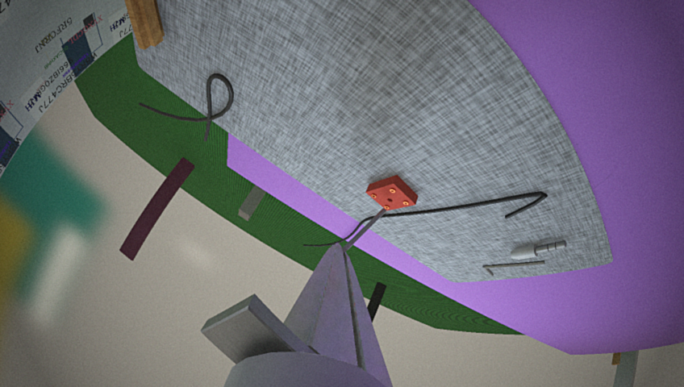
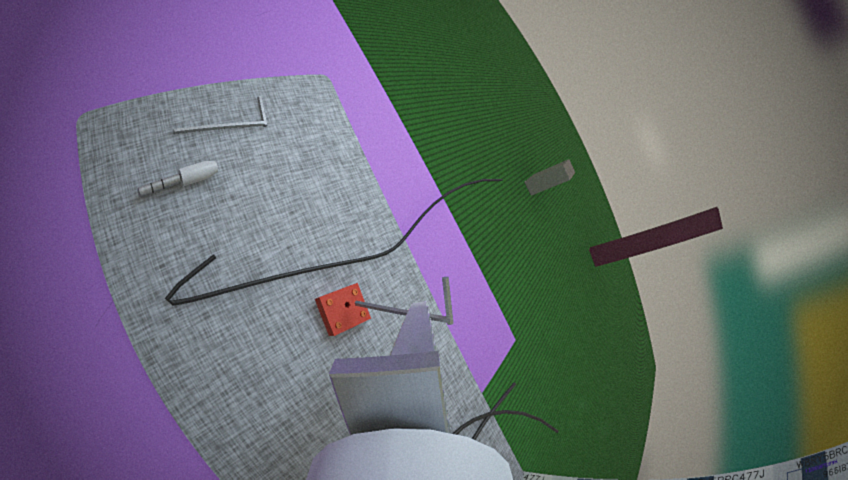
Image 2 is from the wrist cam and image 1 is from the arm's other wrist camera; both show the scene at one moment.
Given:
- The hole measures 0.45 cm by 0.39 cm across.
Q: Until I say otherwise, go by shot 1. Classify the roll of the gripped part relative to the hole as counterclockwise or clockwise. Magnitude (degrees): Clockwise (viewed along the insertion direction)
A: Unclear from this view: somewhere between 7 deg clockwise and 35 deg counterclockwise. I'd look again from closer, or from another side.
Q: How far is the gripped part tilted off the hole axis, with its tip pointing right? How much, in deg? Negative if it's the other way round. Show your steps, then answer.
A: Tip at (384, 209)
30 mm back along its center line: (359, 234)
If it were straight, that would be at (371, 242)
The difference has a component of 14.0 px left
At about 1.34 px/mm, that's 14.0 / 1.34 = 10.4 mm
Its rear end leans asin(10.4 / 30) = 20° that way, so its tip points right
=> 20
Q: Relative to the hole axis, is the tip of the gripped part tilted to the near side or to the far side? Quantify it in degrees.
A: 4 deg to the far side
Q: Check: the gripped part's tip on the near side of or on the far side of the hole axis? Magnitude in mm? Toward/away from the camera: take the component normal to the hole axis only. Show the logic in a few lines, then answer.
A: Shot 1: tip at (384, 209), hole at (389, 200)
Shot 2: tip at (356, 303), hole at (347, 304)
Let g be the gap along the axis, d the offset away from shot 1's camera, and s the offset to the right in shot 1
s ≈ -1.2 mm
In shot 1 it looks 8.6 mm out along the axis: 0.86 g + 0.51 d = 8.6
In shot 2 it looks 0.2 mm across the axis (down is positive): -0.72 d - 0.7 s = 0.2
Solving: g = 9.5 mm, d = 0.9 mm
=> 0.9 mm to the far side
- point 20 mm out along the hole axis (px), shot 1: (381, 221)
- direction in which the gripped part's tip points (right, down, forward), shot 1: [0.68, -0.58, 0.45]
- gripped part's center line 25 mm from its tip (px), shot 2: (384, 308)
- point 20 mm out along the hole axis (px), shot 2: (362, 301)
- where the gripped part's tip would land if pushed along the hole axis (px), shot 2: (349, 304)
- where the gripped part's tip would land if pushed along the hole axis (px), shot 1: (388, 200)
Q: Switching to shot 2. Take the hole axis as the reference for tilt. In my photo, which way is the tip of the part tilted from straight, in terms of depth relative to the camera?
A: Toward the camera
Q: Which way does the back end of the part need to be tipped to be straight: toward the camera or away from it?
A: The back end needs to be tipped toward the camera.
